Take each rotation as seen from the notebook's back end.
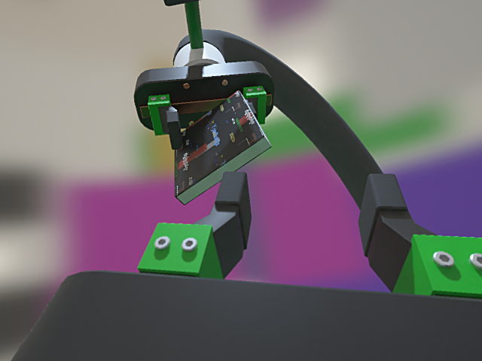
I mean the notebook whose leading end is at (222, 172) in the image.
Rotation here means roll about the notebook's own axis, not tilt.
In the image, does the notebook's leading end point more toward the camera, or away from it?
toward

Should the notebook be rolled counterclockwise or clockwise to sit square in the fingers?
counterclockwise
